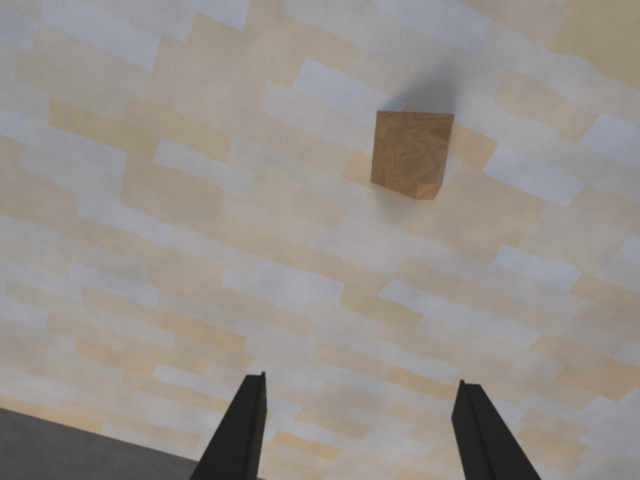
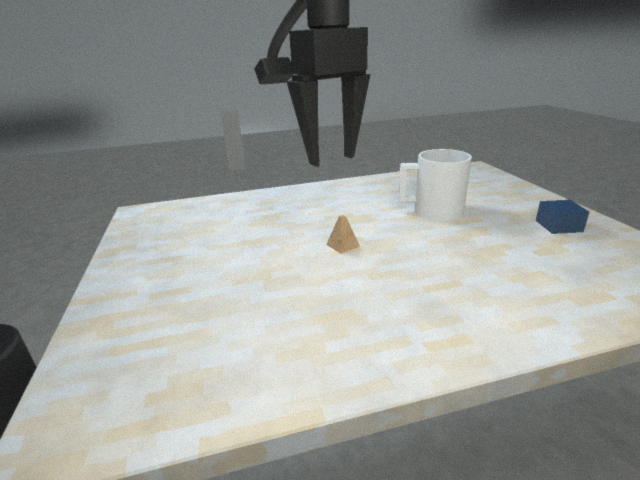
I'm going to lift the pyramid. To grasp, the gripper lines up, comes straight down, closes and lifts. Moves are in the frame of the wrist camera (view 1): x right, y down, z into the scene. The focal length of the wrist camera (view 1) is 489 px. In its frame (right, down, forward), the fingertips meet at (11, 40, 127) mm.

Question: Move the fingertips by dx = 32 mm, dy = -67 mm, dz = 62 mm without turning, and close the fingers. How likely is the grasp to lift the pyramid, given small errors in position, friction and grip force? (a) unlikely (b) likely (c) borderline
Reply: c

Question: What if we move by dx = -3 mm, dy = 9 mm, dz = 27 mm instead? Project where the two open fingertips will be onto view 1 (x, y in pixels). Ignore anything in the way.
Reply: (264, 394) and (420, 401)

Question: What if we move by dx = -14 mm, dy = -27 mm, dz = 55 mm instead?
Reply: (246, 273) and (377, 278)
